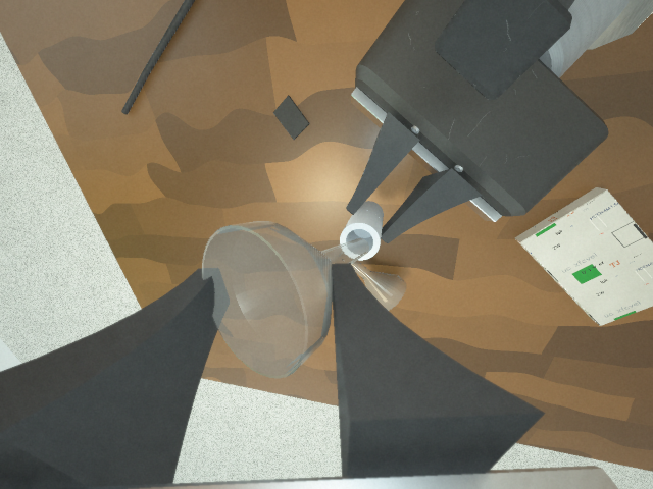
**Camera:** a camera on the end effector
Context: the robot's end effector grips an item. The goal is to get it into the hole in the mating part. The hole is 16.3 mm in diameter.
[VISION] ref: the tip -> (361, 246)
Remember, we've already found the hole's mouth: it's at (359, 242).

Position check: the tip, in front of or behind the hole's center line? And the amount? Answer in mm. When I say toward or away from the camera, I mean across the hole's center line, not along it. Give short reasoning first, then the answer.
Tip at (361, 246), hole at (359, 242)
Gap along the axis ≈ 7.0 mm
Pushed straight in, it lands at (362, 242)
Its miss has a component of 0.9 px toward the viewer
Scale that way ≈ 1.57 px/mm
Offset = 0.9 / 1.57 = 0.6 mm
Answer: In front, 0.6 mm

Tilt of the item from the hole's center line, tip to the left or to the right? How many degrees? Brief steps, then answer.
Tip at (361, 246)
50 mm back along its center line: (304, 275)
If it were straight, that would be at (344, 301)
The difference has a component of 46.7 px to the left
At about 2.71 px/mm, that's 46.7 / 2.71 = 17.2 mm
Its back end leans asin(17.2 / 50) = 20° that way, so its tip points to the right
Answer: Right, 20 degrees

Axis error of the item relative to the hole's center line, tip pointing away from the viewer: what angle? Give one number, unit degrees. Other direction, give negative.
4

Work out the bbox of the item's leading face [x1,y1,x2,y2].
[353, 238, 369, 255]

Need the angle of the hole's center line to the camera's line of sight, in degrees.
23 degrees

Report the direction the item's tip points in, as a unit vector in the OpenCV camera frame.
[0.55, -0.20, 0.81]

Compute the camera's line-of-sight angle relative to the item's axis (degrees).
28 degrees
